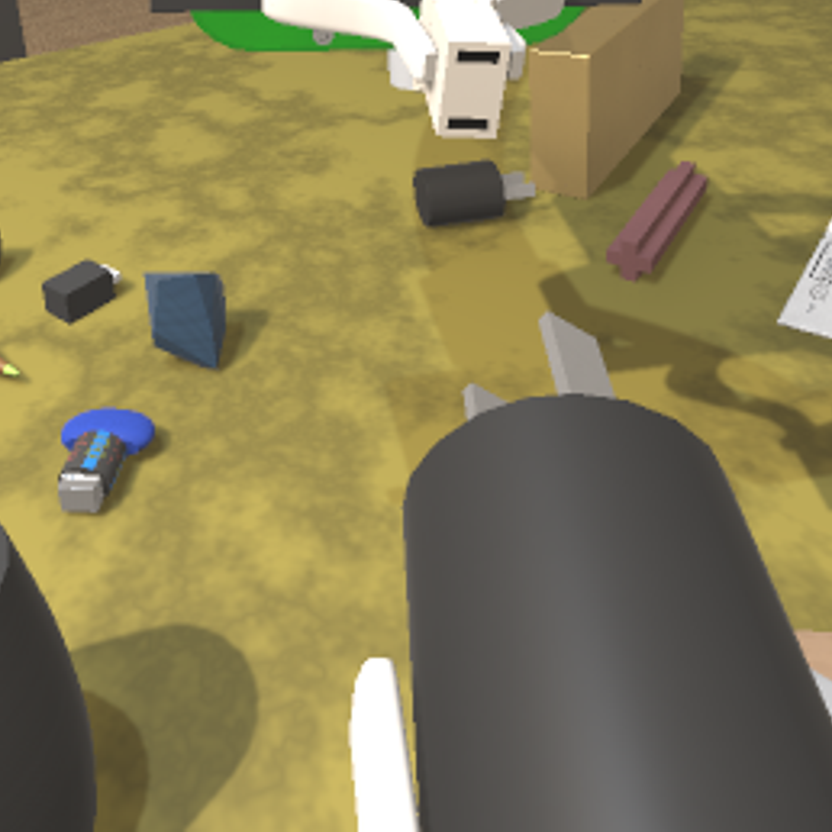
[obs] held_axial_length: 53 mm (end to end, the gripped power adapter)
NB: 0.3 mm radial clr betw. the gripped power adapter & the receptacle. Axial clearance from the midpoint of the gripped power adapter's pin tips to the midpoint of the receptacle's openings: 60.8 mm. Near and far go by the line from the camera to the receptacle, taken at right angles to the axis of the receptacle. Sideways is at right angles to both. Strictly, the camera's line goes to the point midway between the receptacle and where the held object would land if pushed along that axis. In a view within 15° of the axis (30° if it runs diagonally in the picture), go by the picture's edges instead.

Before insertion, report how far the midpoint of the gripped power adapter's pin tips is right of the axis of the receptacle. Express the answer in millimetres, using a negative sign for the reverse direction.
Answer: -5.1
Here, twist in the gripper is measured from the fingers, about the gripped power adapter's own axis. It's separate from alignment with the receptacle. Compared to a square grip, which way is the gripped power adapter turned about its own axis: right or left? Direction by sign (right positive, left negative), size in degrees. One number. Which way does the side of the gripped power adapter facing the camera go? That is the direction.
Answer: 30
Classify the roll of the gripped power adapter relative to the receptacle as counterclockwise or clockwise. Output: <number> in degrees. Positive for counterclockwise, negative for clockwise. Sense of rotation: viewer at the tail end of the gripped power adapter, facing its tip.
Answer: -30
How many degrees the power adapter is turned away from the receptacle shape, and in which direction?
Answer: 30° clockwise
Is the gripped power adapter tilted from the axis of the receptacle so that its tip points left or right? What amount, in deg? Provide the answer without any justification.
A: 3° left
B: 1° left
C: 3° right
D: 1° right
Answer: C
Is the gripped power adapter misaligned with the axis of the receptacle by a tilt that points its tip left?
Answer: no
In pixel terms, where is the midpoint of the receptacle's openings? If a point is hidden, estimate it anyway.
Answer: (473, 91)
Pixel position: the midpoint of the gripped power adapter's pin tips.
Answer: (526, 362)
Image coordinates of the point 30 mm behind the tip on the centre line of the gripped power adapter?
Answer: (593, 651)
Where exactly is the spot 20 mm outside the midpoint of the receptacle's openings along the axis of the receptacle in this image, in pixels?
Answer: (497, 153)
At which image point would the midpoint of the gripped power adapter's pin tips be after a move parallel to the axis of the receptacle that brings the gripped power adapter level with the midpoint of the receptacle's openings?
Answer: (443, 98)
